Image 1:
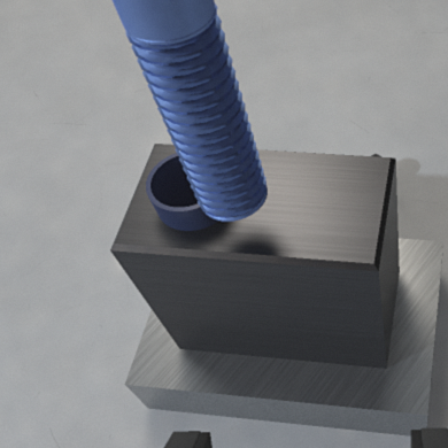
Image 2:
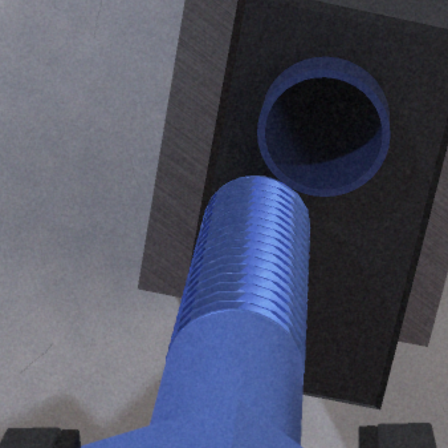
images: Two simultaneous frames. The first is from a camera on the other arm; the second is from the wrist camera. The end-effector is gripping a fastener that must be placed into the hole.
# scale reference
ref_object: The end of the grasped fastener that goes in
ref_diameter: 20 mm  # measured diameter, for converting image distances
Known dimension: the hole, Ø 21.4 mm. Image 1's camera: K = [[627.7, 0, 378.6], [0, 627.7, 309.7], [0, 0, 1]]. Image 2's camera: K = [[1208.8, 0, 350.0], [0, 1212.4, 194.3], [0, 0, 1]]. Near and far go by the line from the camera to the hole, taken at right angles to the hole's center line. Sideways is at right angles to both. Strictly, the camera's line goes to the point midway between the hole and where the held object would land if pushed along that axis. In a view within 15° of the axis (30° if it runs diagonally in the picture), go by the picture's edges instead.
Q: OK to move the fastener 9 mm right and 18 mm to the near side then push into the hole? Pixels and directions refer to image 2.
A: No. Tilt the fastener's tail end 2 deg left, pivoting on its leading end. Then make that move, and slide it straight in.
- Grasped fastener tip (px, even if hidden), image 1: (234, 196)
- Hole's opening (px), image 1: (186, 179)
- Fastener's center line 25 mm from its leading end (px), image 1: (209, 127)
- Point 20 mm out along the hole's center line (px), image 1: (163, 129)
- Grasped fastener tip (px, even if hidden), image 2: (256, 223)
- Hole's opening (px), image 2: (323, 134)
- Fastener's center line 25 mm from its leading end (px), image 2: (248, 281)
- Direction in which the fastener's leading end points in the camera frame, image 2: [-0.02, -0.35, 0.93]
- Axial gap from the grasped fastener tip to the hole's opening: 4 mm
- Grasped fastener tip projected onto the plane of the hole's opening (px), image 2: (258, 215)
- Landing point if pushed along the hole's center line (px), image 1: (238, 206)

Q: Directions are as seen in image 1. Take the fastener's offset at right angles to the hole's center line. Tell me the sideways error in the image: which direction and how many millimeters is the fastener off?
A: Right, 11 mm
